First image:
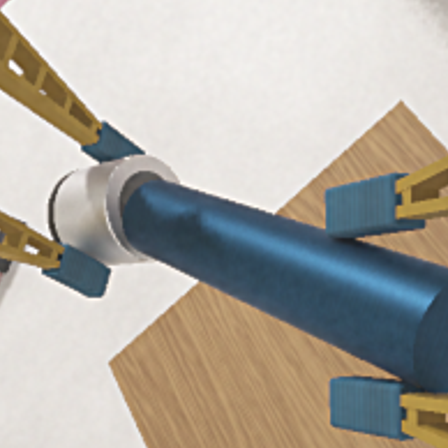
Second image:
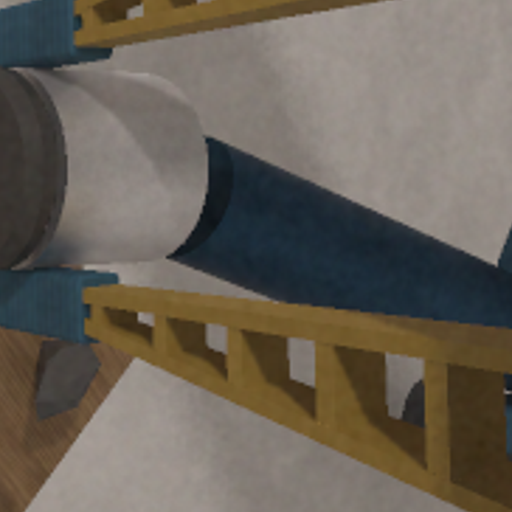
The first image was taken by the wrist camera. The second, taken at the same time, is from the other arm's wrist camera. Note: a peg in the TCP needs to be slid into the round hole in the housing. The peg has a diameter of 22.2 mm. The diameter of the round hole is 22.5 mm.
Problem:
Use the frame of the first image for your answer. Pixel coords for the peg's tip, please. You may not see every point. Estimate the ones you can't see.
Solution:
(156, 217)

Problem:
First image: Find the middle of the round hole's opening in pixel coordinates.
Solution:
(149, 208)

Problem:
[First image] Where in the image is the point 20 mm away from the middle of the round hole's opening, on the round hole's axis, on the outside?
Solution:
(194, 200)

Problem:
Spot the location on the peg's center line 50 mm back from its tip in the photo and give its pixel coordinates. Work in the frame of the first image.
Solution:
(261, 259)

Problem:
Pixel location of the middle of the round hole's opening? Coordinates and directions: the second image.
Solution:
(139, 167)

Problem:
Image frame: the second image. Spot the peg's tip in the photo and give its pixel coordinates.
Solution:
(183, 195)

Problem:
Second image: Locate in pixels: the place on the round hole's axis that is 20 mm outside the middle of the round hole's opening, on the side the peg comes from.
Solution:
(229, 167)

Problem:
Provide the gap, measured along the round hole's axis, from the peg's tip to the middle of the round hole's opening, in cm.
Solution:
0.77 cm

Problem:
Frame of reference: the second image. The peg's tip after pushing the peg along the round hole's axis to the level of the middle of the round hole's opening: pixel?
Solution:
(147, 196)

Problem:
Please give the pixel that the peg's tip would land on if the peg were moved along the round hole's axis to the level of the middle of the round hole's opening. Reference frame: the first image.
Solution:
(140, 220)

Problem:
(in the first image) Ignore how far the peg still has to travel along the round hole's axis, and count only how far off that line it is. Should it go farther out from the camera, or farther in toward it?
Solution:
Farther out from the camera, 4.2 mm.

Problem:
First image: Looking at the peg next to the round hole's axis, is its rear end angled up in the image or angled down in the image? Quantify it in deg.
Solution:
down, 15 degrees

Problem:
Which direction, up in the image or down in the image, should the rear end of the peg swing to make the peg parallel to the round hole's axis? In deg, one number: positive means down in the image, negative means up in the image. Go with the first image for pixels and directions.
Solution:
-15

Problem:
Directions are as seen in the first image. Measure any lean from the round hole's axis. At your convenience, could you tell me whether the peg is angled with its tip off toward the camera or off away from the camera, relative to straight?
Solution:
Away

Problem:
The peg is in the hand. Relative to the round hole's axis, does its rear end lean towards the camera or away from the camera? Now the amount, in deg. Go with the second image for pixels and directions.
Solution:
towards, 2 degrees

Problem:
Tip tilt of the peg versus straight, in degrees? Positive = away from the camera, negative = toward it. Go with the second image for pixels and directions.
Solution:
+2°

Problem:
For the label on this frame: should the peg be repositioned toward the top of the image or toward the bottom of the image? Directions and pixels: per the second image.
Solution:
Top

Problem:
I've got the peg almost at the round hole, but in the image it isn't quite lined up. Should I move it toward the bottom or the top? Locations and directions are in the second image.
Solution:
top
